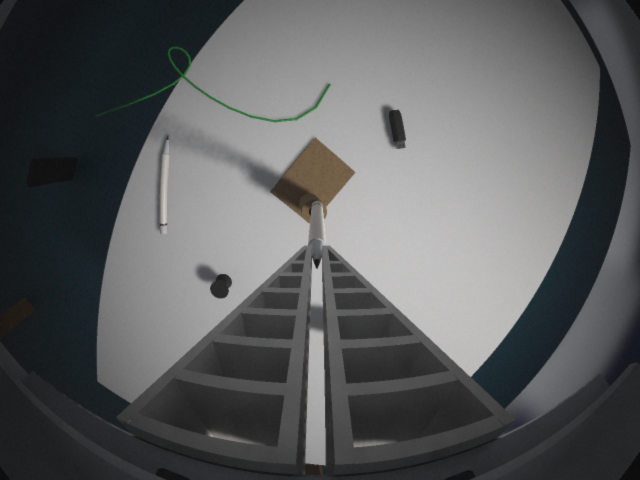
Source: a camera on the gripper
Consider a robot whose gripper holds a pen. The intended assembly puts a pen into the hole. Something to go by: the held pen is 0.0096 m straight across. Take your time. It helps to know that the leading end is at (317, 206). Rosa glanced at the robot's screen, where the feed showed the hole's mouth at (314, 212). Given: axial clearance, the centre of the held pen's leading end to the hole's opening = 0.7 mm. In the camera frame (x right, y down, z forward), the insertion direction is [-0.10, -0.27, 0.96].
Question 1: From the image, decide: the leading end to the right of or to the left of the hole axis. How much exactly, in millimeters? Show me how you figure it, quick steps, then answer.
Leading end at (317, 206), hole at (314, 212)
Gap along the axis ≈ 0.7 mm
Pushed straight in, it lands at (317, 205)
Its miss has a component of 2.5 px to the right
Scale that way ≈ 1.13 px/mm
Offset = 2.5 / 1.13 = 2.2 mm
Answer: 2.2 mm right
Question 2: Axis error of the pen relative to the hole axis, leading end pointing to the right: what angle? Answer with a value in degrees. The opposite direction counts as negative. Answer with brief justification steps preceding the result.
Leading end at (317, 206)
50 mm back along its center line: (317, 222)
If it were straight, that would be at (325, 217)
The difference has a component of 8.2 px to the left
At about 1.46 px/mm, that's 8.2 / 1.46 = 5.6 mm
Its rear end leans asin(5.6 / 50) = 6° that way, so its leading end points to the right
Answer: 6
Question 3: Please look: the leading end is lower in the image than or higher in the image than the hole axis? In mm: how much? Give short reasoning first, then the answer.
Leading end at (317, 206), hole at (314, 212)
Gap along the axis ≈ 0.7 mm
Pushed straight in, it lands at (317, 205)
Its miss has a component of 6.1 px toward the top of the picture
Scale that way ≈ 1.12 px/mm
Offset = 6.1 / 1.12 = 5.4 mm
Answer: 5.4 mm higher
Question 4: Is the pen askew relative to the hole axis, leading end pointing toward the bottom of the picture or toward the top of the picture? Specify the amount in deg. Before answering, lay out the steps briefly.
Leading end at (317, 206)
50 mm back along its center line: (317, 222)
If it were straight, that would be at (325, 217)
The difference has a component of 5.2 px toward the bottom of the picture
At about 1.44 px/mm, that's 5.2 / 1.44 = 3.6 mm
Its rear end leans asin(3.6 / 50) = 4° that way, so its leading end points toward the top of the picture
Answer: 4 degrees up
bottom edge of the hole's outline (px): (314, 217)
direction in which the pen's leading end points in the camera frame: [0.01, -0.34, 0.94]
